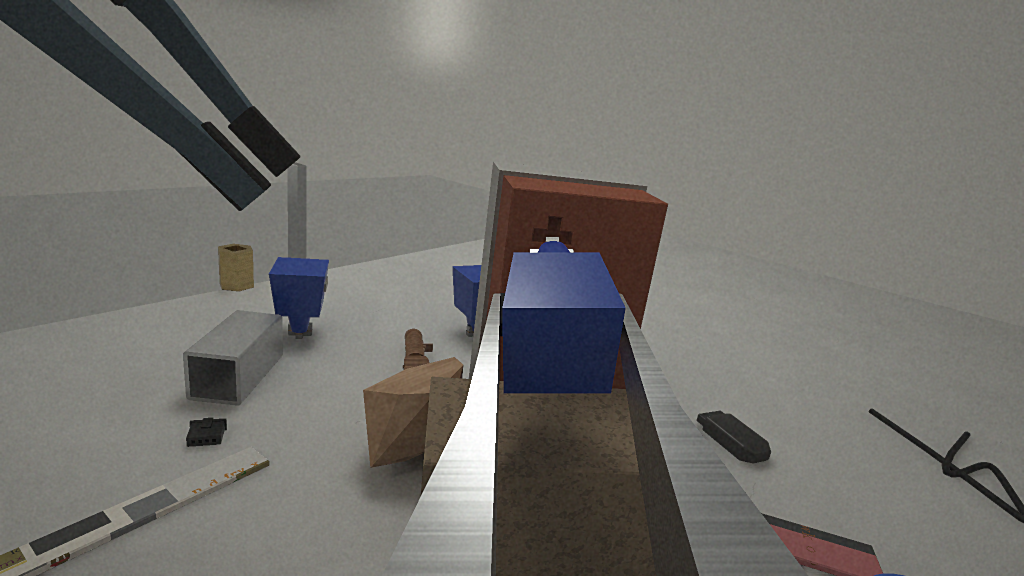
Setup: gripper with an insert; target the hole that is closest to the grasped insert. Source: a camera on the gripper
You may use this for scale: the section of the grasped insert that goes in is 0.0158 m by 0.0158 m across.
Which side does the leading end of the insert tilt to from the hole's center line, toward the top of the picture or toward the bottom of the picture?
Up
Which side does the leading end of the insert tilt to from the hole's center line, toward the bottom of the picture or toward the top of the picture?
Up
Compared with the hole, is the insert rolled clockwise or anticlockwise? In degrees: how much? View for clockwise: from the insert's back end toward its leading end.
Anticlockwise, 9°
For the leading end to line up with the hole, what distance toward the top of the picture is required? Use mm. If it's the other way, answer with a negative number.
-0.5
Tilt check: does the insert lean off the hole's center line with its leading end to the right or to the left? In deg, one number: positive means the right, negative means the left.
7
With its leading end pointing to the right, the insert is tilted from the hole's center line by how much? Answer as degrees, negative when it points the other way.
7
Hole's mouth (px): [552, 237]
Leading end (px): [551, 253]
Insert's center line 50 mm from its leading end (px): [560, 350]
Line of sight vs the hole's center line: 19°
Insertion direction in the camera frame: [-0.13, -0.34, 0.93]
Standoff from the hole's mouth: 24.6 mm
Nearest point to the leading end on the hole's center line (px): [565, 254]
